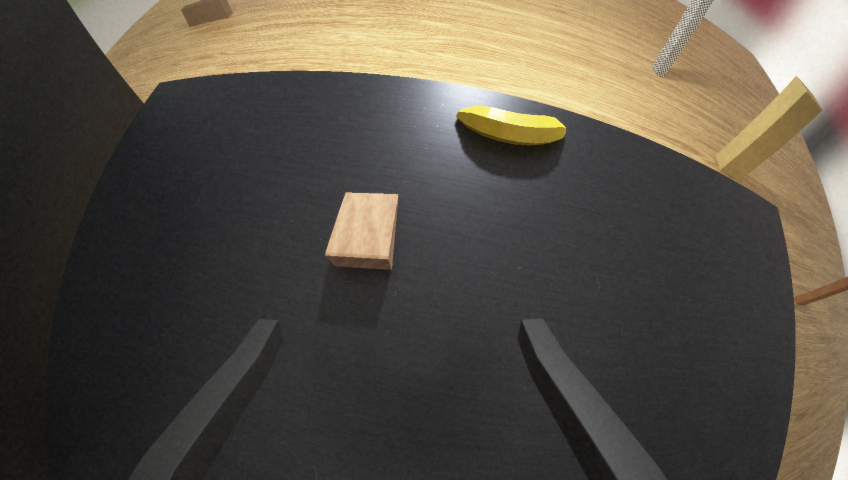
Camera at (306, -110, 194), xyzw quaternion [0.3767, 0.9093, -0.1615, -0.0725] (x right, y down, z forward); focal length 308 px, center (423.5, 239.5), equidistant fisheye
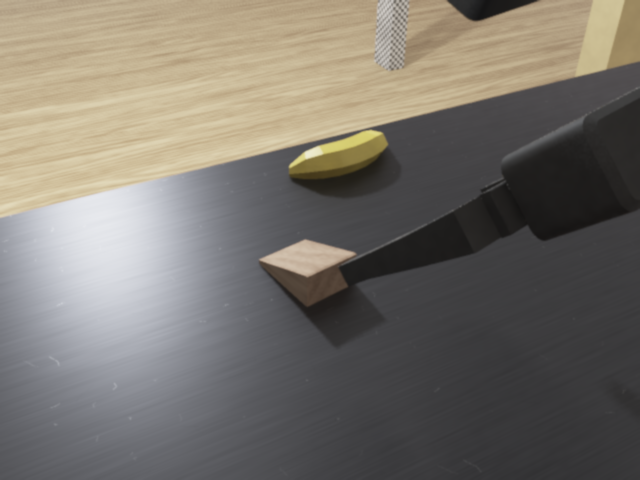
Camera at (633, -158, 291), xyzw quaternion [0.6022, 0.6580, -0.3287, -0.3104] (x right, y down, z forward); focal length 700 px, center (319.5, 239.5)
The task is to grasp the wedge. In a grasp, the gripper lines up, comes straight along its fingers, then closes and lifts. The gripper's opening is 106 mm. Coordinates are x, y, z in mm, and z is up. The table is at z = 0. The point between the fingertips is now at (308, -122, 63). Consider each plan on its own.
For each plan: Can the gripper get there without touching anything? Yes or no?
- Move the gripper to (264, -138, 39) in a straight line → Yes
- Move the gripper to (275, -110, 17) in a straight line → Yes
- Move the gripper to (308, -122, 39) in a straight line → Yes
